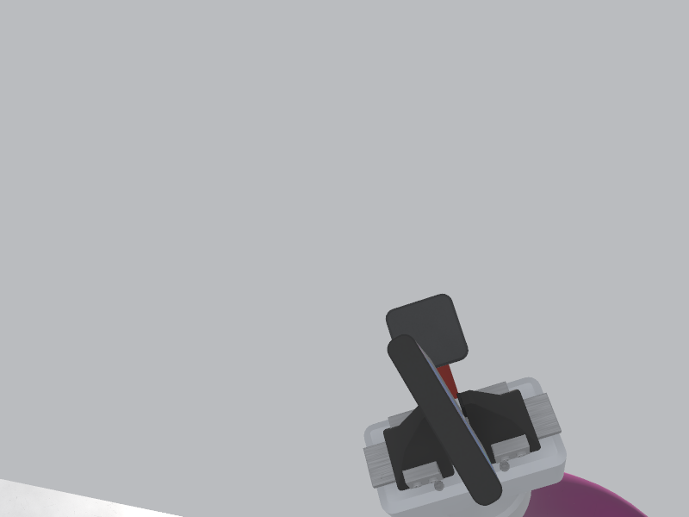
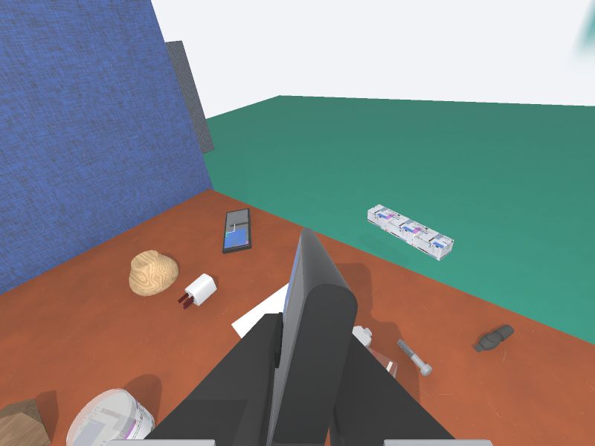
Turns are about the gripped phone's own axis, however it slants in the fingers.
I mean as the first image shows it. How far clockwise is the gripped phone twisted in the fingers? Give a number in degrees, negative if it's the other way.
-13.2
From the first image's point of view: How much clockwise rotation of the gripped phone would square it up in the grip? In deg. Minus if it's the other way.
+13.2
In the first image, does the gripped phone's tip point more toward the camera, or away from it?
toward
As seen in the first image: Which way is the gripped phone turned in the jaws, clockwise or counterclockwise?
counterclockwise
